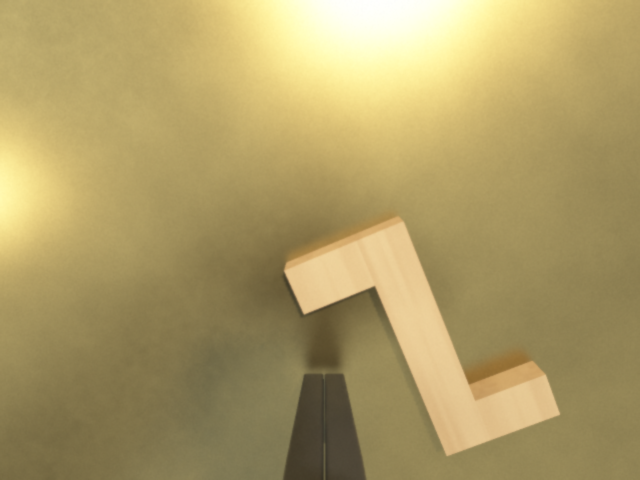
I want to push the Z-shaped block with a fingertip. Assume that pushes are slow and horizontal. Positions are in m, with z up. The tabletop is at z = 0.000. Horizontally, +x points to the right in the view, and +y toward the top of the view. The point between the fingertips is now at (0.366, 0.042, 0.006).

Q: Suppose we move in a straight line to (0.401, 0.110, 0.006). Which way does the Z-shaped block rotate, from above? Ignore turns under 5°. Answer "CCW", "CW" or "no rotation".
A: CW
